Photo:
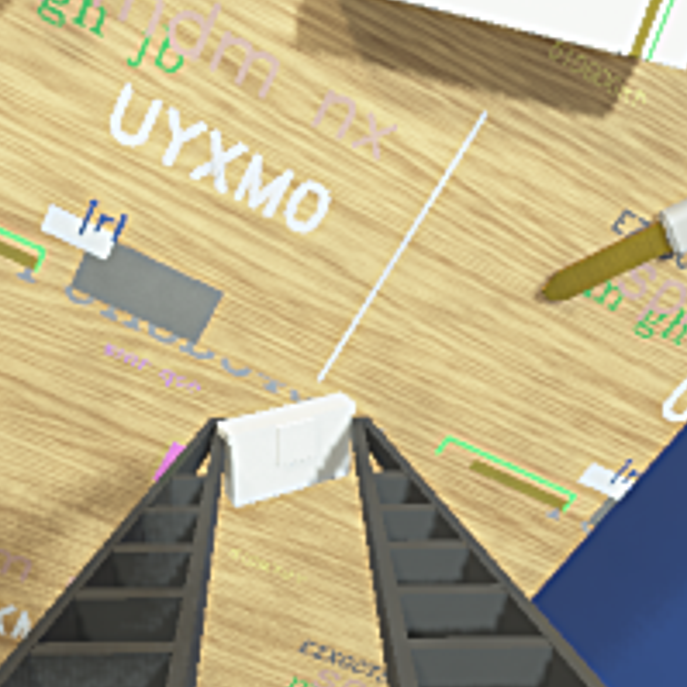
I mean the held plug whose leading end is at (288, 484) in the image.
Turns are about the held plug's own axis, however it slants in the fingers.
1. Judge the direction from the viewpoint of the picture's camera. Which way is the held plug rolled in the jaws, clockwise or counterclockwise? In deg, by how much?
Counterclockwise, 26°

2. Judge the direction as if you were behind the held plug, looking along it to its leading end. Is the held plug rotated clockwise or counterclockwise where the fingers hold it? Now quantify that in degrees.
Counterclockwise, 26°

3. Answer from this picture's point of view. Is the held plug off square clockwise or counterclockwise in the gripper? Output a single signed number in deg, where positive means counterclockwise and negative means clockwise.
26

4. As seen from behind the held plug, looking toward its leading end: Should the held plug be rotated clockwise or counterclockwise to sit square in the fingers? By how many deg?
Clockwise, 26°

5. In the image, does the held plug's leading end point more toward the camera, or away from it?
Away
